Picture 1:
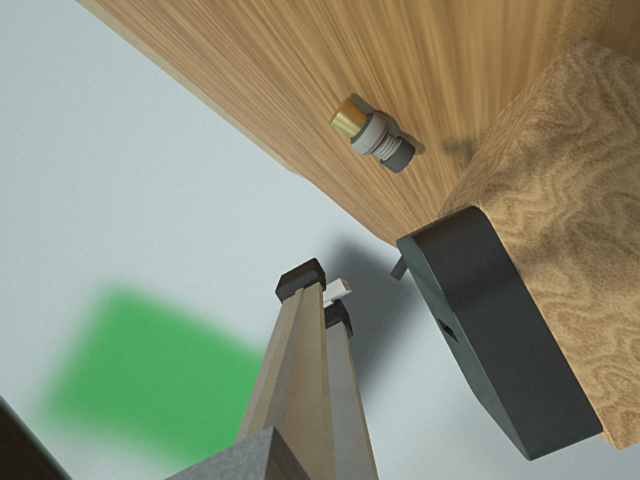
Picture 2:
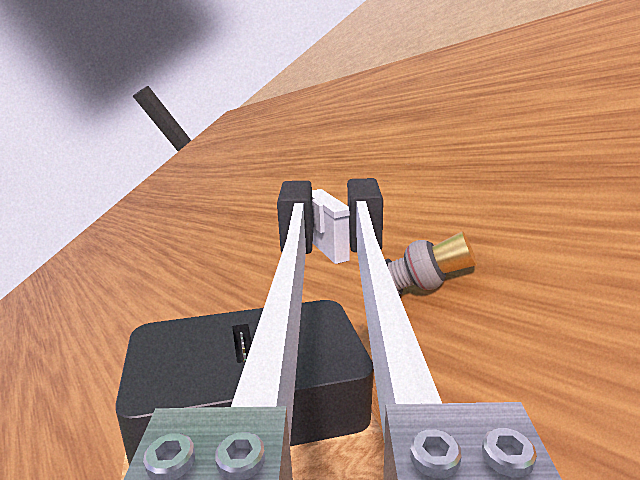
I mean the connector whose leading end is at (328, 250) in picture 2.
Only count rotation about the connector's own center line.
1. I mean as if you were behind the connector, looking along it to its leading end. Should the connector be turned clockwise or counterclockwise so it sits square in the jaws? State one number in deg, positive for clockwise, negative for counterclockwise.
25
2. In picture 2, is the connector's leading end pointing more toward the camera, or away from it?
Away
